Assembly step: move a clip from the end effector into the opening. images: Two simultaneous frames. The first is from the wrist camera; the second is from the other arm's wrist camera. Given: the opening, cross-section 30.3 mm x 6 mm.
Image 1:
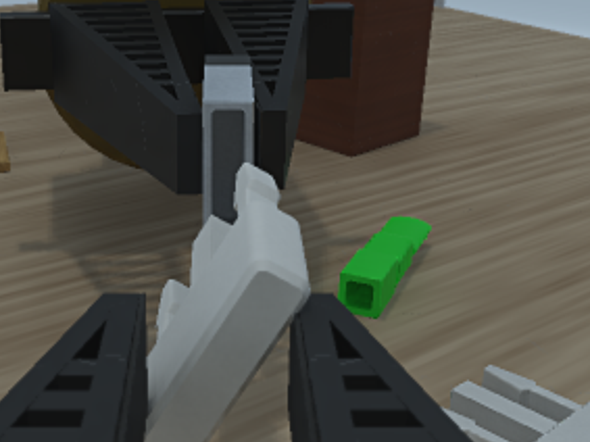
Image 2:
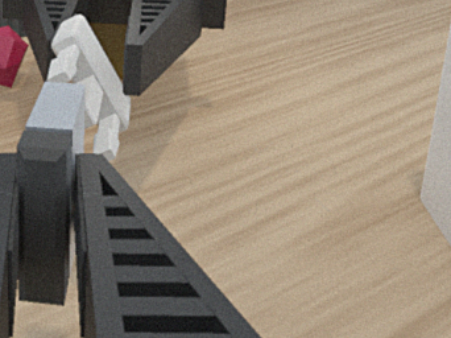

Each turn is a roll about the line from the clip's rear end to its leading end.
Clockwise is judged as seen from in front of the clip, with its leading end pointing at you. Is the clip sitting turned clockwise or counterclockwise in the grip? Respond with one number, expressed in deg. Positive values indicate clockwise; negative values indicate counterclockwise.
-30.5
